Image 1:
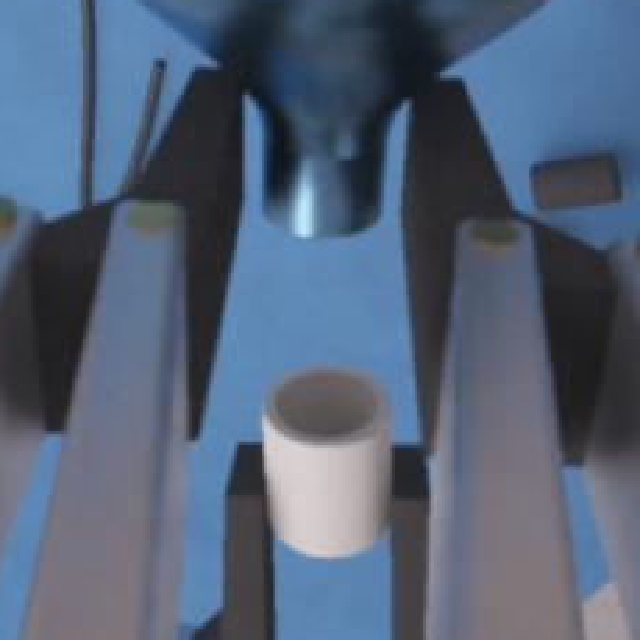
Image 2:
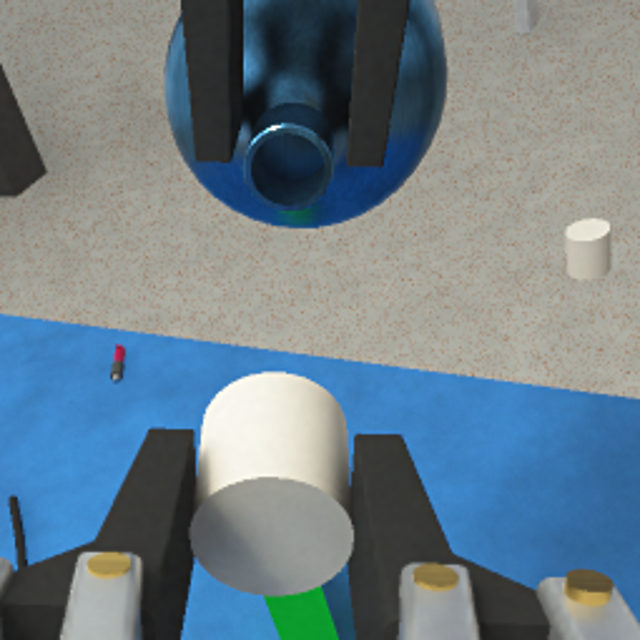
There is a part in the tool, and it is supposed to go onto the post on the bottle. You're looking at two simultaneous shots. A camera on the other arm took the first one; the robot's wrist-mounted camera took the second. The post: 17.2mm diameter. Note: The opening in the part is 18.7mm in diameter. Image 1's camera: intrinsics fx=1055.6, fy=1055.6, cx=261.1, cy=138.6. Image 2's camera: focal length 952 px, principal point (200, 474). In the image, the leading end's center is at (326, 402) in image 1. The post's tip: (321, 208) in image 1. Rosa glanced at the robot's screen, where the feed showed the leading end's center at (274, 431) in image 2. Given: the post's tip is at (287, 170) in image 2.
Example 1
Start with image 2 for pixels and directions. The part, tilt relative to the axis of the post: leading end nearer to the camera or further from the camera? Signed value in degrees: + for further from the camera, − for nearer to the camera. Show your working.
If it were straight, the part would be seen about 37° from end-on
It's seen about 37° from end-on
Its rear end leans 37 - 37 = 0°
=> 0
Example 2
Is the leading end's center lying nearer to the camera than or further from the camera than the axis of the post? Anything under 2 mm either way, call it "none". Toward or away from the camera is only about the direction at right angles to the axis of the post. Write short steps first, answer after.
Image 2: leading end at (274, 431), post at (287, 170)
Image 1: leading end at (326, 402), post at (321, 208)
Let g be the gap along the axis, d the offset away from image 2's camera, and s the offset to the right in image 2
s ≈ 5.1 mm
In image 2 it looks 40.1 mm out along the axis: 0.38 g + 0.92 d - 0.03 s = 40.1
In image 1 it looks 35.0 mm out along the axis: 0.88 g - 0.48 d - 0.06 s = 35.0
Solving: g = 52.2 mm, d = 22.2 mm
=> Further
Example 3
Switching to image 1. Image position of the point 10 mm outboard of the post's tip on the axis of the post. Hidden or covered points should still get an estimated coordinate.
(318, 269)
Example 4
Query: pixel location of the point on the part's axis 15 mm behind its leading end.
(328, 467)
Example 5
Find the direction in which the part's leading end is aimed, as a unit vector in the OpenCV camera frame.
[-0.05, -0.91, -0.42]
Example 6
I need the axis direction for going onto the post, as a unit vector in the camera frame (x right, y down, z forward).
[0.02, -0.91, -0.42]
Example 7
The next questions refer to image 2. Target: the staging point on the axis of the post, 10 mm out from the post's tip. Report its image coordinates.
(283, 192)
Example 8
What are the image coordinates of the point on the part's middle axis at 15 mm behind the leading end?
(272, 491)
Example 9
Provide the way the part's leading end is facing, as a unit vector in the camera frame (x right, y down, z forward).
[0.08, -0.64, 0.76]
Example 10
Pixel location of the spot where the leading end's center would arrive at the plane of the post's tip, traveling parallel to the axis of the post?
(296, 277)
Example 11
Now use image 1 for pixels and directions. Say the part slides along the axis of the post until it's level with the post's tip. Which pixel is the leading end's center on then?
(340, 142)
